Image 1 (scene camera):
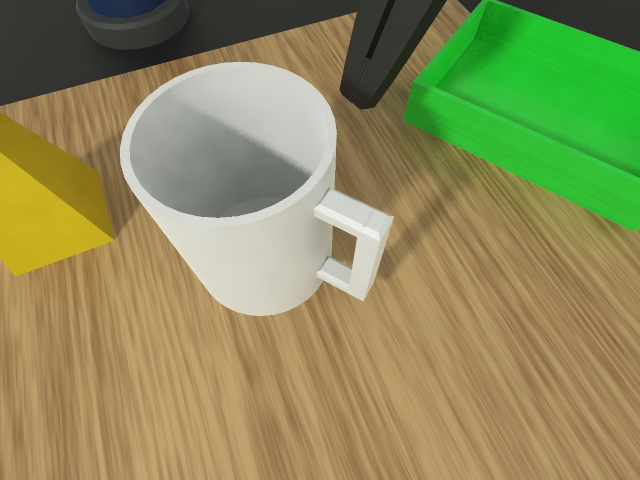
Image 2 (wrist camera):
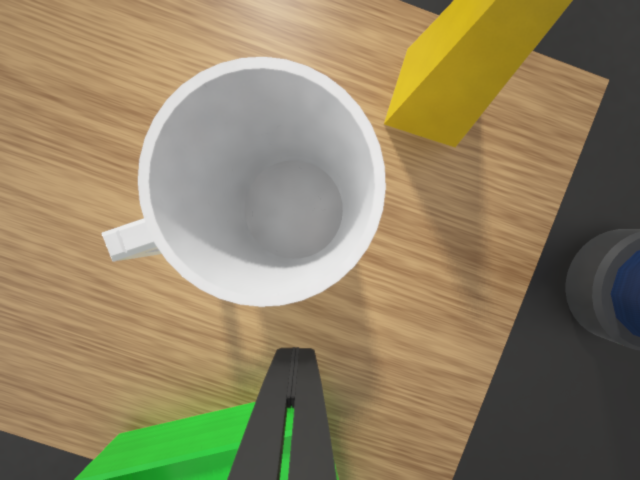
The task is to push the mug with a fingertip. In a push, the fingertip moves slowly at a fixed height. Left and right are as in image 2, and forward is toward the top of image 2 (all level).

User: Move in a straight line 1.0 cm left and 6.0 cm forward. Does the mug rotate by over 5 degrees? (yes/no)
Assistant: no
